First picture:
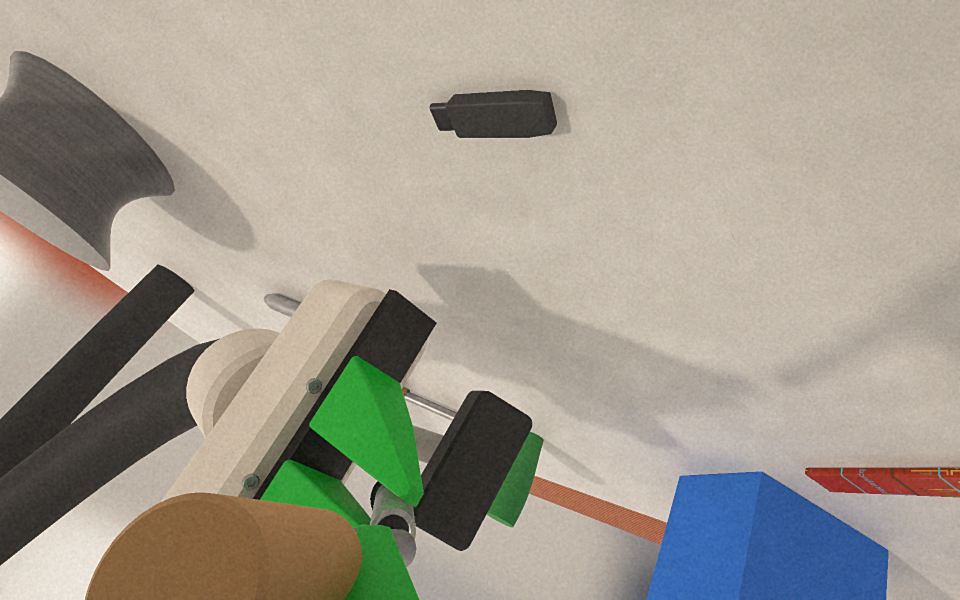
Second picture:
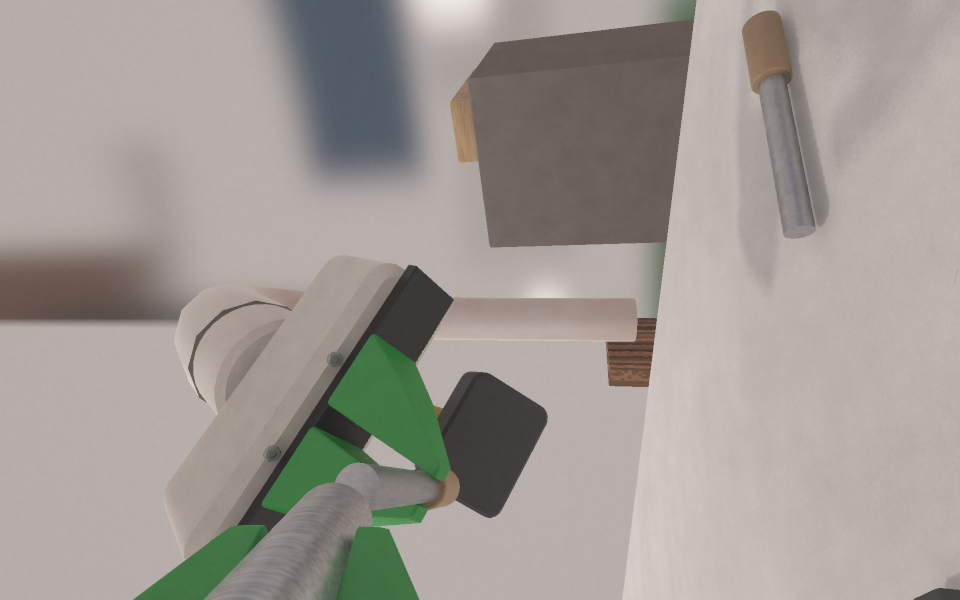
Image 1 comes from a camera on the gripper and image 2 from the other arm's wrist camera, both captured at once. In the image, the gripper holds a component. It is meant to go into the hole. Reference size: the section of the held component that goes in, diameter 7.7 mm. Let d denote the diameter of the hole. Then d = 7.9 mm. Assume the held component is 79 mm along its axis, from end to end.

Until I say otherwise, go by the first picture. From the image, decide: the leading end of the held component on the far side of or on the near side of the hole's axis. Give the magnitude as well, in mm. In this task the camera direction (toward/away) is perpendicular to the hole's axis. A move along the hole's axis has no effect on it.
0.0 mm
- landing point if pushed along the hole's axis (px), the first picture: (398, 532)
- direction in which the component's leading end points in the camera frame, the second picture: [-0.11, -0.36, -0.93]
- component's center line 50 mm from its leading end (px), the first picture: (322, 563)
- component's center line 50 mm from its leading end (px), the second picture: (422, 487)
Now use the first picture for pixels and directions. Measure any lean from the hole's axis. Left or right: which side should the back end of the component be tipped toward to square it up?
Right
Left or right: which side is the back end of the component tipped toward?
Left
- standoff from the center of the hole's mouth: 11.8 mm
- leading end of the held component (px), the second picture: (356, 487)
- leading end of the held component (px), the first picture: (398, 549)
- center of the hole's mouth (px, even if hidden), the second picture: (332, 523)
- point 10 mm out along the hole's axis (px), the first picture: (392, 547)
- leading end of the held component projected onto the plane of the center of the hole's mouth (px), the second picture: (337, 514)
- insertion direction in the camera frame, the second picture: [0.04, -0.06, -1.00]
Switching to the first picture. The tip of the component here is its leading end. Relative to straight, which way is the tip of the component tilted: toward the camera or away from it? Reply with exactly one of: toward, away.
away
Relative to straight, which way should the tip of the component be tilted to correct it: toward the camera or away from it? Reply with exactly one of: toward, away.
toward
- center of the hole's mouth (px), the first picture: (392, 532)
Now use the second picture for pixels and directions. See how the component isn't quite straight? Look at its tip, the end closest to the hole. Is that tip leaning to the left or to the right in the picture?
Left
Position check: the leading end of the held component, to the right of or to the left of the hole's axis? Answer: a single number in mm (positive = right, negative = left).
0.7
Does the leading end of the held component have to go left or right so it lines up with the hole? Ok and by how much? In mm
left, 0.7 mm
